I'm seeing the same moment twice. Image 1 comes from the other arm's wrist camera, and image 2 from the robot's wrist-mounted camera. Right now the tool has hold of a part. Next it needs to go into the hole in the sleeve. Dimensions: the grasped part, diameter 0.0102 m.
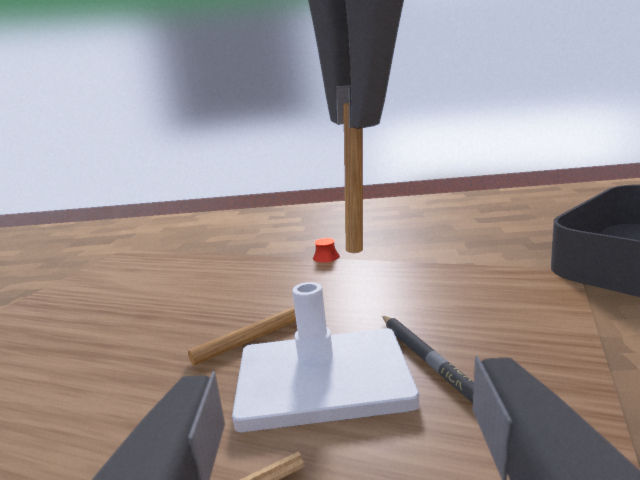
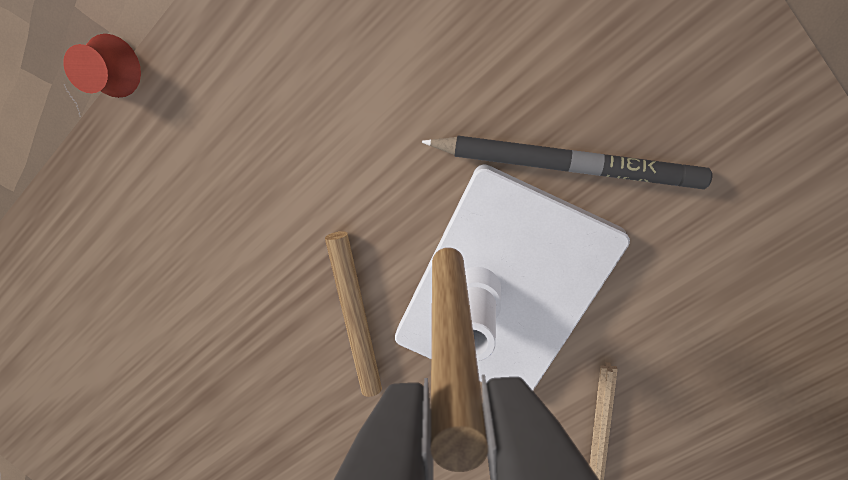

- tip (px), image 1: (354, 249)
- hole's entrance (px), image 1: (307, 288)
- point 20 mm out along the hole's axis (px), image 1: (302, 254)
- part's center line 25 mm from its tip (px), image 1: (353, 209)
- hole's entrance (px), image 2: (472, 342)
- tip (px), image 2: (447, 262)
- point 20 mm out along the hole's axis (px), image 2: (469, 376)
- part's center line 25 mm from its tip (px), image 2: (450, 298)
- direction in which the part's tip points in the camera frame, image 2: [0.02, -0.36, 0.93]
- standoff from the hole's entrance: 10.9 mm
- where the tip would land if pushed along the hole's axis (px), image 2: (450, 249)
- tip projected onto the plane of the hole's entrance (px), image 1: (355, 266)
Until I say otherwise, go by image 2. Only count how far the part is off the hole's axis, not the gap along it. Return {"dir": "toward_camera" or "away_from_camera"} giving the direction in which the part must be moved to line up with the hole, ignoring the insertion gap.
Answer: {"dir": "away_from_camera"}
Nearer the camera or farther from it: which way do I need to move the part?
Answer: Farther from it.
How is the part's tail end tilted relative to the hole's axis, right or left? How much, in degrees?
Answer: right, 6.5°
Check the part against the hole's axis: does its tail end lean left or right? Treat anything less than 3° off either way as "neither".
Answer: right
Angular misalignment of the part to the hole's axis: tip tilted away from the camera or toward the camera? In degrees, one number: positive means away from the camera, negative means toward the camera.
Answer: 1.5
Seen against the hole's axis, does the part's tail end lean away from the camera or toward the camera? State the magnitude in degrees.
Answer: toward, 1.5°
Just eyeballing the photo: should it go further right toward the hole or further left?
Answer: It should go further right.
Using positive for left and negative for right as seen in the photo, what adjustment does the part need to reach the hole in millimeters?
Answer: -12.1 mm
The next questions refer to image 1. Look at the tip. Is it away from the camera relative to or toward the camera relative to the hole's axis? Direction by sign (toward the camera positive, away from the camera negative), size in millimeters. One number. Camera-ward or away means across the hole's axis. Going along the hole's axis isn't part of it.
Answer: -23.8
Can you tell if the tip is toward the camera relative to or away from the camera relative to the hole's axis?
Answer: away
